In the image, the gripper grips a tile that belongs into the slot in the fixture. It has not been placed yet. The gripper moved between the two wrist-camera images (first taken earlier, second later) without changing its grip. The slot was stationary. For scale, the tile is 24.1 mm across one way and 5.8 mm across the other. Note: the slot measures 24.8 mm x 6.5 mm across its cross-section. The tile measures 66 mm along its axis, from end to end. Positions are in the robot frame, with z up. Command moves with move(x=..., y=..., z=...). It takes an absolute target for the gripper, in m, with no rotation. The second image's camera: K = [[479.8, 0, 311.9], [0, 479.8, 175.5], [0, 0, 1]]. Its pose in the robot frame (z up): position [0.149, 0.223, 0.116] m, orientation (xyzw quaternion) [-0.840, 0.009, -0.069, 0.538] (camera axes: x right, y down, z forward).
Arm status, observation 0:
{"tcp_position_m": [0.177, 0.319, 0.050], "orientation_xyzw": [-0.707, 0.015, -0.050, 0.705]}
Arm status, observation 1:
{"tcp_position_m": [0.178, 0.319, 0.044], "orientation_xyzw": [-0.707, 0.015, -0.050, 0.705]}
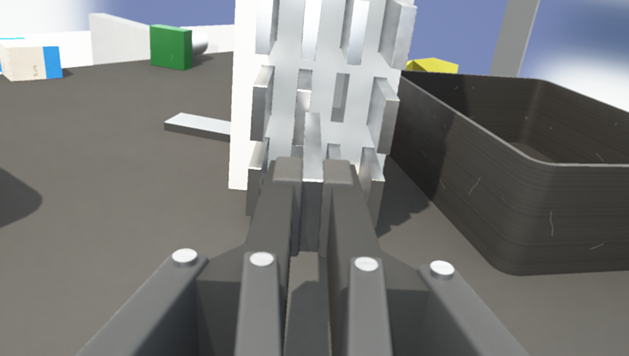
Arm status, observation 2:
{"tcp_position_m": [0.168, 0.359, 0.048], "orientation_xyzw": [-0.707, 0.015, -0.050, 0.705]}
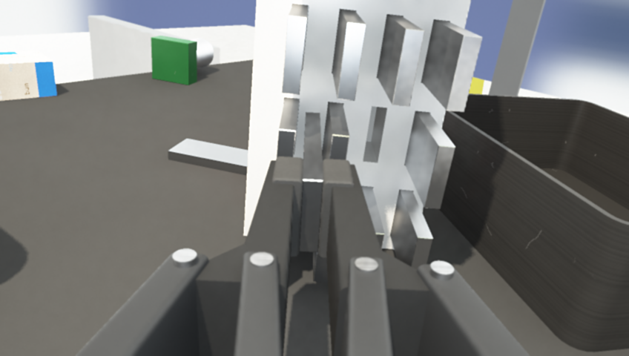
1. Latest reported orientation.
[-0.707, 0.015, -0.050, 0.705]
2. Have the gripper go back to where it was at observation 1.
move(x=0.178, y=0.319, z=0.044)
